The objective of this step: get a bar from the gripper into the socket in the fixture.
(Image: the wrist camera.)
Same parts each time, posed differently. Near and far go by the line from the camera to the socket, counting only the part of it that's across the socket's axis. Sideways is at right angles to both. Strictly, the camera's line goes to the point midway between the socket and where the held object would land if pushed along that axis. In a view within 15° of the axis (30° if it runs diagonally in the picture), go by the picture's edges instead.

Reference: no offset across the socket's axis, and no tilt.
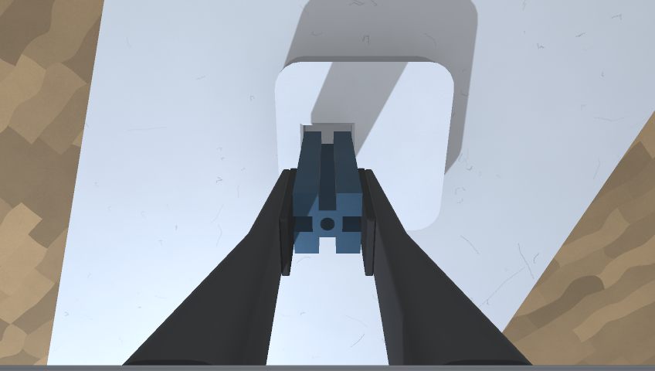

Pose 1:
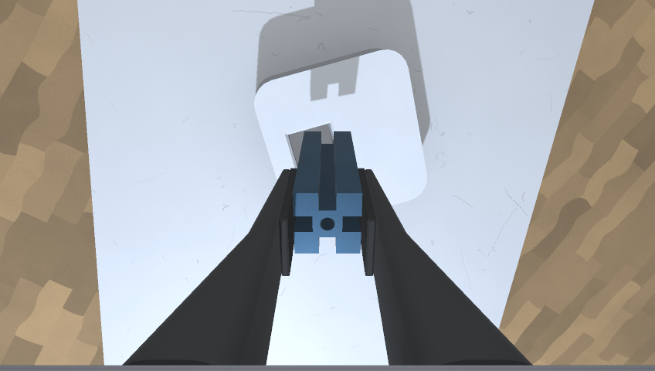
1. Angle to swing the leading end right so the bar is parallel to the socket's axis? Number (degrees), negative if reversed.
-8

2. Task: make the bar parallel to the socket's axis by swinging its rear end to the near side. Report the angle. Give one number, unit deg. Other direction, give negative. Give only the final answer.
0

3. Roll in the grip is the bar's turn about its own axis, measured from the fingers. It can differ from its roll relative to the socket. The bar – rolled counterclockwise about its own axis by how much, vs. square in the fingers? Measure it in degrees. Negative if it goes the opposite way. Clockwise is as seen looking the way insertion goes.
0

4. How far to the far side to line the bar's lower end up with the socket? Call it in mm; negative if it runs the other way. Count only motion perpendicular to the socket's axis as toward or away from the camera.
3.6
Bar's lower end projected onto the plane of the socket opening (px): (320, 139)

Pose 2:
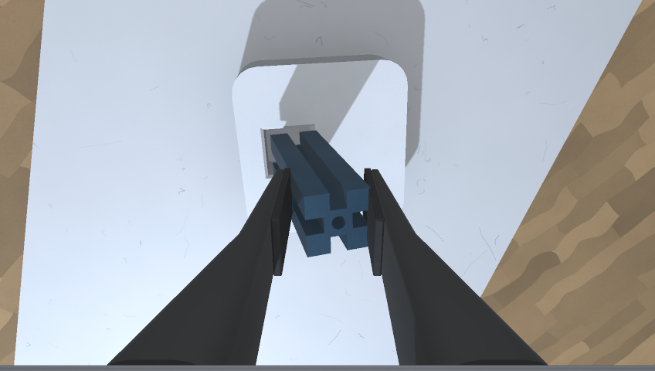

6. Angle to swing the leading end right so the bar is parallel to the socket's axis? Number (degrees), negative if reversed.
9

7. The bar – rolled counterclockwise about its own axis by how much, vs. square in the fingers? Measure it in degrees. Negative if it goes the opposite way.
2

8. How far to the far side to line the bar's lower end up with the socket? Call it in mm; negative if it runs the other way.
1.2
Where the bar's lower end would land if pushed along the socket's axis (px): (294, 148)

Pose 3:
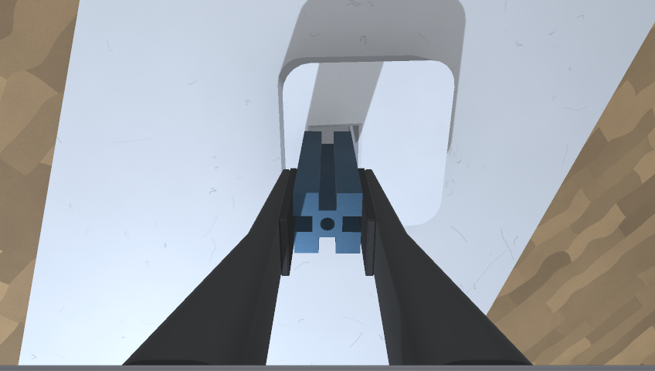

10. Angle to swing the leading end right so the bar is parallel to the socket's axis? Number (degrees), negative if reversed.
-11

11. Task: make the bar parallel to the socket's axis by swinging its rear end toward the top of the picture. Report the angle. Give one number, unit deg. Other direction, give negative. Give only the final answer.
0

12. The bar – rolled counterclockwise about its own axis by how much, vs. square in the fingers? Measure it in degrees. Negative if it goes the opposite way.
0
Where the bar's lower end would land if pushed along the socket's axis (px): (326, 151)

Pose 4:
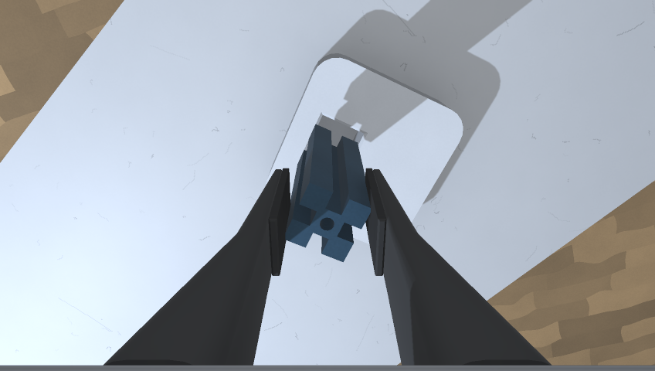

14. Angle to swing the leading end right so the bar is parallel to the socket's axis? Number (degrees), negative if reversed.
0

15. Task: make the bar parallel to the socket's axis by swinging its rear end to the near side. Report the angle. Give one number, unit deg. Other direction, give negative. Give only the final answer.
1

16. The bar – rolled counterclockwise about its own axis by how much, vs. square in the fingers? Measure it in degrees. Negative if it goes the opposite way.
-24

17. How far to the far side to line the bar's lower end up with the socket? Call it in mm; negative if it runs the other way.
1.6
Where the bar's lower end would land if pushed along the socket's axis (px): (326, 142)

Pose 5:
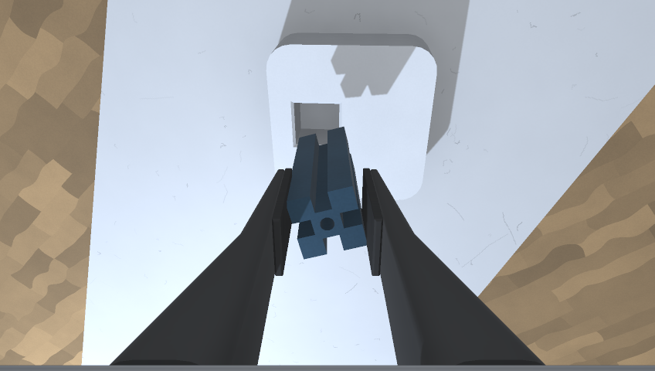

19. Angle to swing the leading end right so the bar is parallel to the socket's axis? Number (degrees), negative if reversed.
3

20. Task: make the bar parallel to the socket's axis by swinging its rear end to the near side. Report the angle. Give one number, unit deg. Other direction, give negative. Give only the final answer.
-10

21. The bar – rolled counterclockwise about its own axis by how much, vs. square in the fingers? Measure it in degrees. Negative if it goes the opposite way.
14

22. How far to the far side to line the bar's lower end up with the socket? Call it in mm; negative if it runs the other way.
-1.0
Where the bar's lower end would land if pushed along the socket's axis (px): (331, 130)
